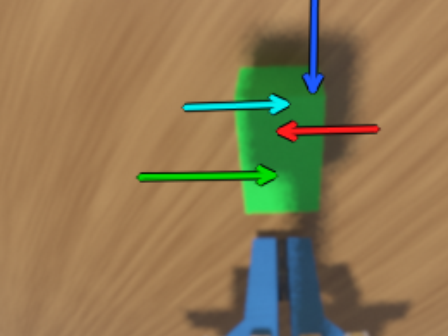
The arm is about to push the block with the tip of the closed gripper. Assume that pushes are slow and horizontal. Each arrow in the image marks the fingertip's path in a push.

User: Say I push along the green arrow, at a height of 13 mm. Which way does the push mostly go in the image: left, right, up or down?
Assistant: right

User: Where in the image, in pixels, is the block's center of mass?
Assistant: [280, 141]

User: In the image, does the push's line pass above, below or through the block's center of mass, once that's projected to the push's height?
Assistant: Below it

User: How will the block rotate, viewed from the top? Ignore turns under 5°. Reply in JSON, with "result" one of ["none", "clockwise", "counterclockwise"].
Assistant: {"result": "counterclockwise"}
